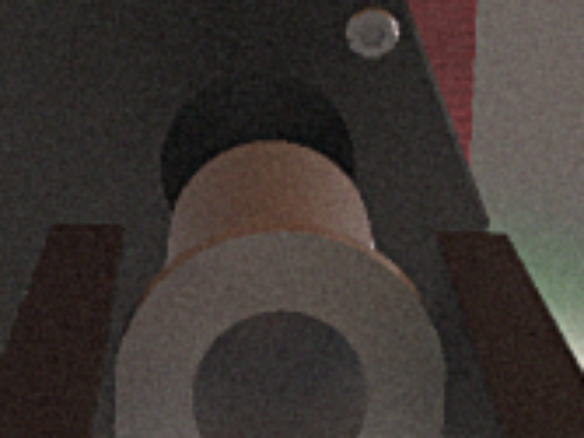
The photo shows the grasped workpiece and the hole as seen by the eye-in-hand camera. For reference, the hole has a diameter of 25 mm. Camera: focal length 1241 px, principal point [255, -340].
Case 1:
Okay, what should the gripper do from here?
It's lined up and straight, so guide it straight in.
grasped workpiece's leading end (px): [269, 240]
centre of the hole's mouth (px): [258, 166]
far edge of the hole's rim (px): [264, 261]
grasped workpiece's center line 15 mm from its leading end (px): [274, 316]
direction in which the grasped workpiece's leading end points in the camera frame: [-0.02, -0.05, 1.00]
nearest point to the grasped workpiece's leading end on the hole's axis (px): [262, 243]
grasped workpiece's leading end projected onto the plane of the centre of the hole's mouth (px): [264, 163]
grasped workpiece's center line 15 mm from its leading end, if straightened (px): [274, 316]
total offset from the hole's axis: 0.9 mm
